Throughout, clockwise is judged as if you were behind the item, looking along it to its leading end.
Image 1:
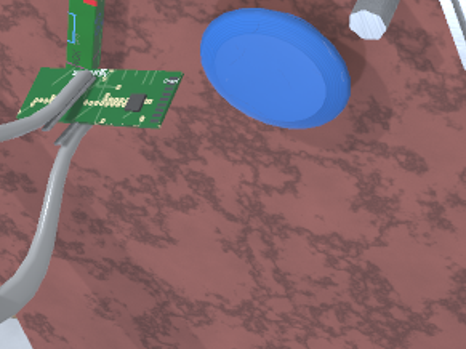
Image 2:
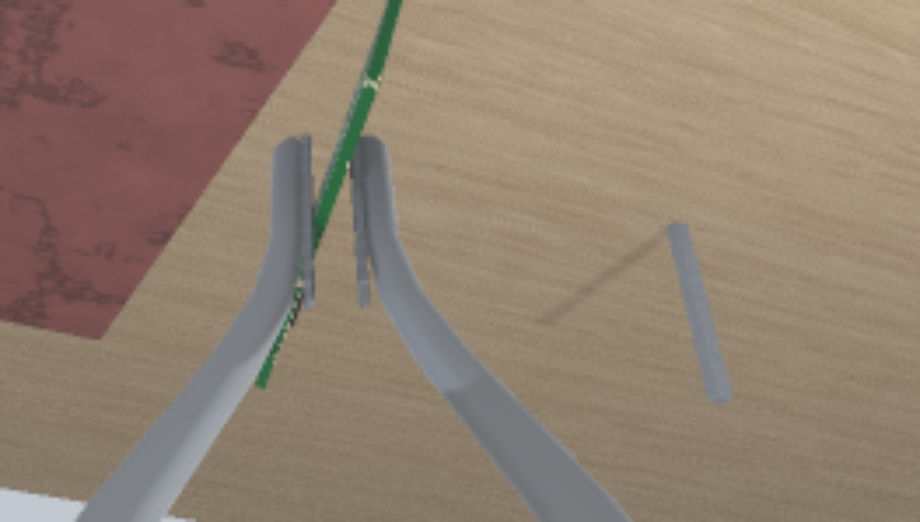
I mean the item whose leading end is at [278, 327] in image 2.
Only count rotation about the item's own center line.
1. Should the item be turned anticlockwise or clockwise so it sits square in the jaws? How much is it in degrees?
15 degrees anticlockwise
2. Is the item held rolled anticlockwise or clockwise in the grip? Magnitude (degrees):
15 degrees clockwise
